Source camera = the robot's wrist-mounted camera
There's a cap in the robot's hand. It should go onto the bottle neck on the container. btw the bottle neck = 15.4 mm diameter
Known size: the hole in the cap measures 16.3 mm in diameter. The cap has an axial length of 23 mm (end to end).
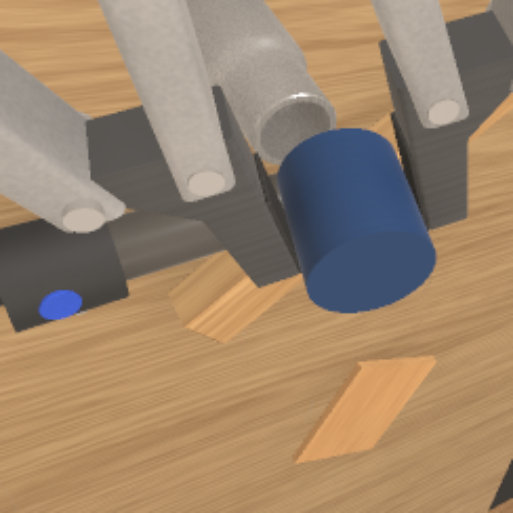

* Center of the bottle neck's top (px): x=296, y=131
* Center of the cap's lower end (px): x=338, y=170
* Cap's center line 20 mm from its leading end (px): x=368, y=258
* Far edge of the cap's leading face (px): x=360, y=202
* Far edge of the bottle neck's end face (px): x=314, y=156
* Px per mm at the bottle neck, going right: 5.9
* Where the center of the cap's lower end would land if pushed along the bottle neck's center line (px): x=318, y=142

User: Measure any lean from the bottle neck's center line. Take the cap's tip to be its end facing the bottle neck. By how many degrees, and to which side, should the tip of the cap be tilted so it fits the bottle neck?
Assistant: 12° to the left

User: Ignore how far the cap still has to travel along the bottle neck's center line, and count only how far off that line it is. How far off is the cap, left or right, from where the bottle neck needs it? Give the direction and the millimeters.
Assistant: 2.0 mm right

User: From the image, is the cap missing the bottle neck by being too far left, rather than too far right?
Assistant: No

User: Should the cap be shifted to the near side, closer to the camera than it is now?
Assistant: Yes

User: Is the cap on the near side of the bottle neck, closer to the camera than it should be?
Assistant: No
